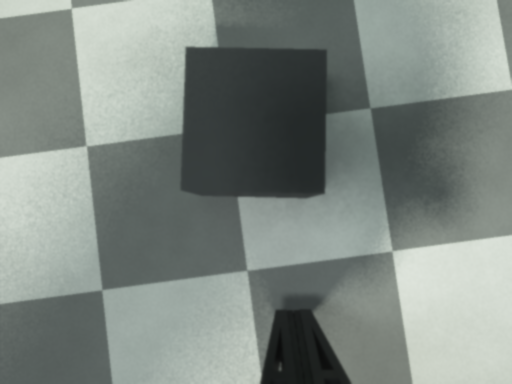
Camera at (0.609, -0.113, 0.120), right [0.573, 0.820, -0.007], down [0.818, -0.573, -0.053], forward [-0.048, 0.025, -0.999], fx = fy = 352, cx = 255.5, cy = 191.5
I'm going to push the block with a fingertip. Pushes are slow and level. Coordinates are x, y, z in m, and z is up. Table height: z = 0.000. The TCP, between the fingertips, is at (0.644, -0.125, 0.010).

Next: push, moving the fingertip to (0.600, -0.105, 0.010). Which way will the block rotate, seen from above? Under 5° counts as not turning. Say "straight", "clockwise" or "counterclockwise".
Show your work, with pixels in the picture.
The push goes from (292, 326) to (261, 172).
In the picture, it goes mostly up.
The center of mass is at (255, 133). Projected to the push's height, it's at (255, 138).
The push's line passes through the center of mass.
Pushing up, through the center of mass, slides it with almost no turn.
Answer: straight
